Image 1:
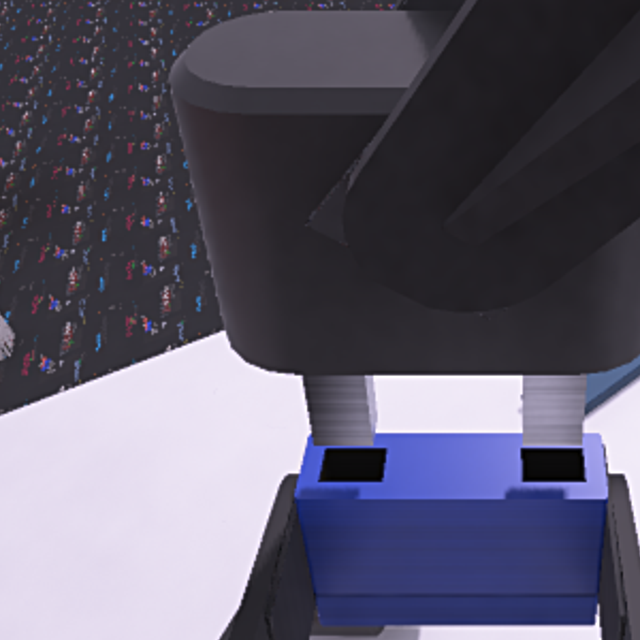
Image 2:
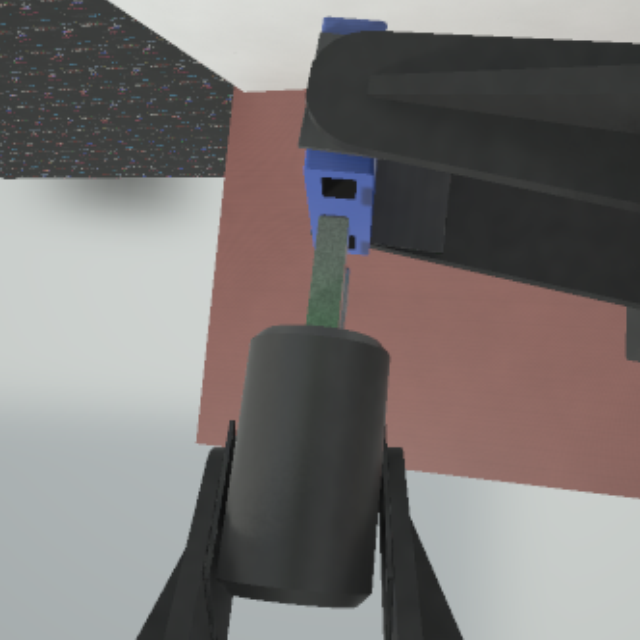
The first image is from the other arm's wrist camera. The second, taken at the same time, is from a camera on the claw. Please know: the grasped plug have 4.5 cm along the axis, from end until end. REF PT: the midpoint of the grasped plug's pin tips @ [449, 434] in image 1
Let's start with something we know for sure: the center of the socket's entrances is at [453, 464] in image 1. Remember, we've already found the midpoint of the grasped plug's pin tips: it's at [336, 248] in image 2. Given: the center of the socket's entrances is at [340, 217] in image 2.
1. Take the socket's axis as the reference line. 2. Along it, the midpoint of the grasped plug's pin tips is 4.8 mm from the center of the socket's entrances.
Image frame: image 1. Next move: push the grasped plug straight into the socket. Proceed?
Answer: Yes. It's lined up and straight, so guide it straight in.
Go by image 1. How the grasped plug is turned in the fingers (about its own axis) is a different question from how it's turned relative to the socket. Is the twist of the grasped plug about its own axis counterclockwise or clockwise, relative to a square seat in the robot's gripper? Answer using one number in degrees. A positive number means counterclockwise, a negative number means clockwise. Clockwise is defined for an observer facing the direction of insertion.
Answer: 0.0
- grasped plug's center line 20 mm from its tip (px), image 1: [441, 290]
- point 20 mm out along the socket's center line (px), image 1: [446, 328]
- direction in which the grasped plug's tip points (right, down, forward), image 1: [0.00, 0.83, 0.55]
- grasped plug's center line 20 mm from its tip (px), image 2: [321, 387]
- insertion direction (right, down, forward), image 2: [0.09, -0.91, 0.40]
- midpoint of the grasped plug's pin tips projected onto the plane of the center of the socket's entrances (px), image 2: [339, 218]
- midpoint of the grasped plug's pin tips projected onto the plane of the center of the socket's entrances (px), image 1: [450, 464]
